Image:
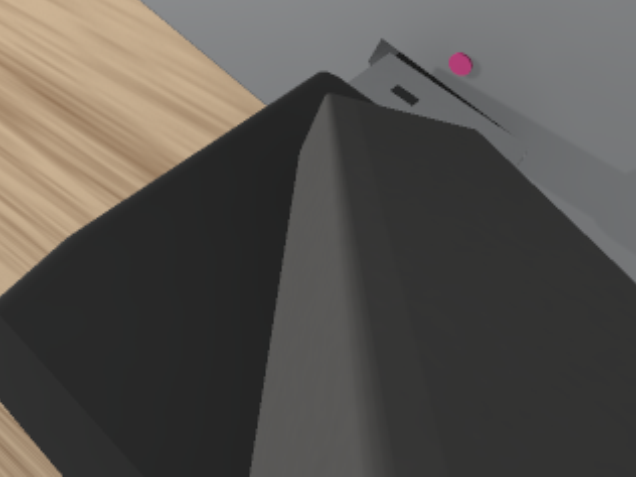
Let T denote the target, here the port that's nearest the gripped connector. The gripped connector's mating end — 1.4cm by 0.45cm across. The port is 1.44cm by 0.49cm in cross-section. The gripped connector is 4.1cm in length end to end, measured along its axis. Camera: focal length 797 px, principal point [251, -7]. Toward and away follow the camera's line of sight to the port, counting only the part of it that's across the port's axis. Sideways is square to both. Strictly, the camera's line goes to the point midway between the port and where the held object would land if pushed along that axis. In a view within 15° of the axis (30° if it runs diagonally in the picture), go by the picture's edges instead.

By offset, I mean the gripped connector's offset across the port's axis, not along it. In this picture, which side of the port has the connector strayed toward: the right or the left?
It has strayed toward the right.
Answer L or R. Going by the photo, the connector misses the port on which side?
R
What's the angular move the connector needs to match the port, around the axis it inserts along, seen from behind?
4 degrees clockwise
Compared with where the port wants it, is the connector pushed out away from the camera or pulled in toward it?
Pulled in
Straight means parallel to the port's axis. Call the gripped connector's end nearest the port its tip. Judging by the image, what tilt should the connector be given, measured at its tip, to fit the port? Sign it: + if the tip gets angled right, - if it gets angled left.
-2°
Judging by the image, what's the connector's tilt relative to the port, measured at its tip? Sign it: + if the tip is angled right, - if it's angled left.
2°
